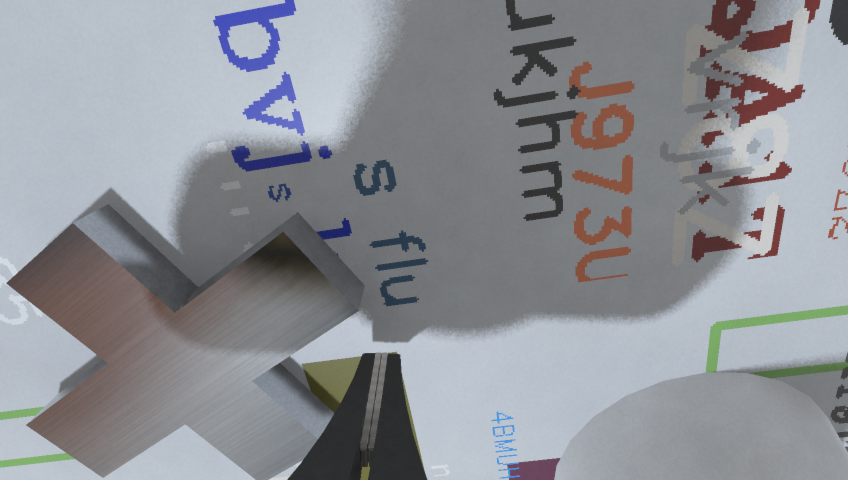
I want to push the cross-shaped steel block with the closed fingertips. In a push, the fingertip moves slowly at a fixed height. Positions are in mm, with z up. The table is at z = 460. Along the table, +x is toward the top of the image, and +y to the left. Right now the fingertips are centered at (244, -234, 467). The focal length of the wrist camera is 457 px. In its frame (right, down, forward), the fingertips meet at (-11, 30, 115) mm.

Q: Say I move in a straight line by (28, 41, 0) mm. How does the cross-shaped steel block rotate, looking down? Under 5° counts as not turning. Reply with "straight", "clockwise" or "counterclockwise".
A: counterclockwise
